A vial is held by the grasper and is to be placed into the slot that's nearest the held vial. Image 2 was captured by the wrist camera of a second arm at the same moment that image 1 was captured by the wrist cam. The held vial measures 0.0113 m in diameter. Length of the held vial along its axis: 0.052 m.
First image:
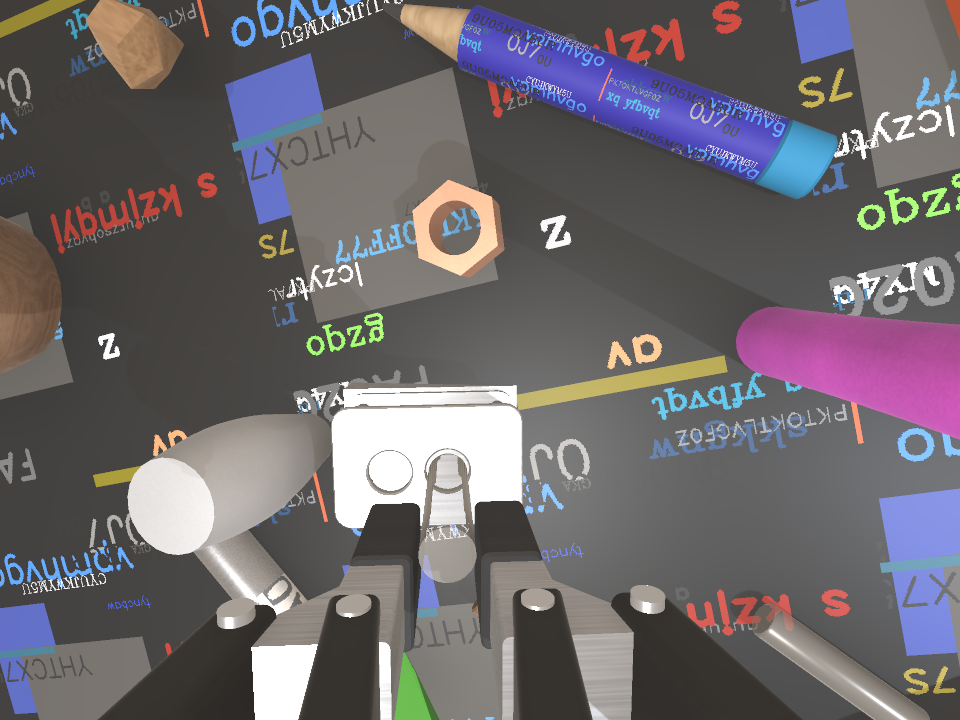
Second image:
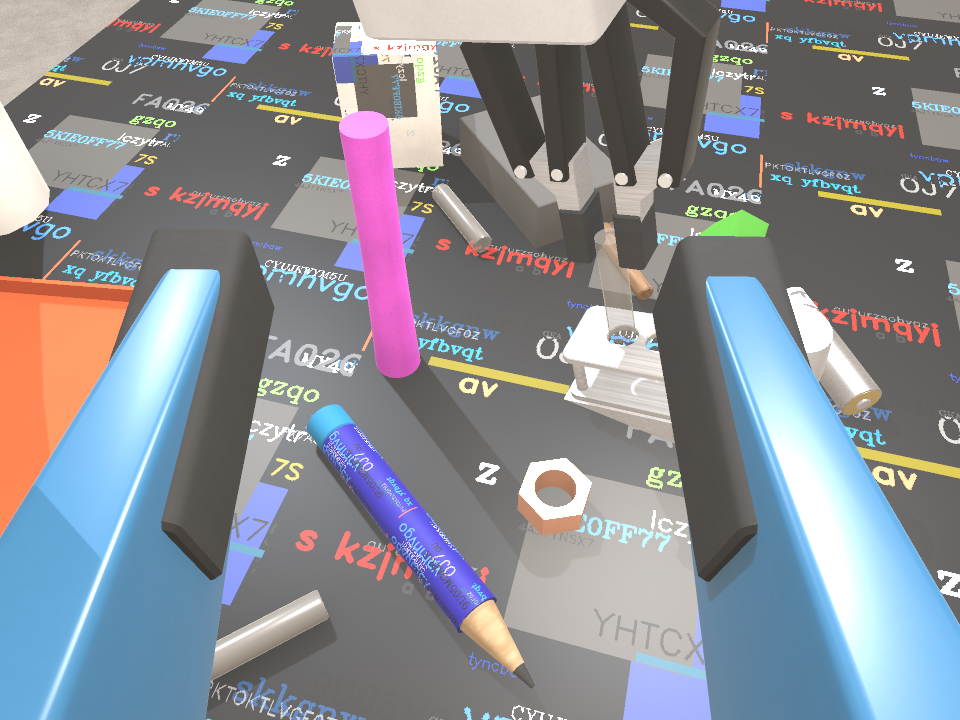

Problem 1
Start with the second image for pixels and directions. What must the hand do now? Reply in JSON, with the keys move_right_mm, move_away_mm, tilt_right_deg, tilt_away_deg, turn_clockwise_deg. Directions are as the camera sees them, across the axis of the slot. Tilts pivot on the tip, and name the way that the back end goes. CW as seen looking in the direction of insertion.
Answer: {"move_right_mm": 0.0, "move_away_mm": 0.0, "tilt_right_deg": 0, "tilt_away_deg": 0, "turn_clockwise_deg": 0}
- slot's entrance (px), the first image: (447, 471)
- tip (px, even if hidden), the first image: (447, 471)
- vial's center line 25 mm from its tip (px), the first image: (447, 503)
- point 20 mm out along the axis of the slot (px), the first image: (447, 495)
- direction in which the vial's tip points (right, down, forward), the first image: [-0.06, -0.10, 0.99]
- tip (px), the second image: (622, 335)
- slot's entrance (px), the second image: (622, 335)
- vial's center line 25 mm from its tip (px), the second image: (616, 290)
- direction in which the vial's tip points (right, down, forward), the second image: [0.24, 0.71, 0.67]
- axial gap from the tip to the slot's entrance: 0.2 mm
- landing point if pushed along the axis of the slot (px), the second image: (622, 335)
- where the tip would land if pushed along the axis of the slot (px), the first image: (447, 471)
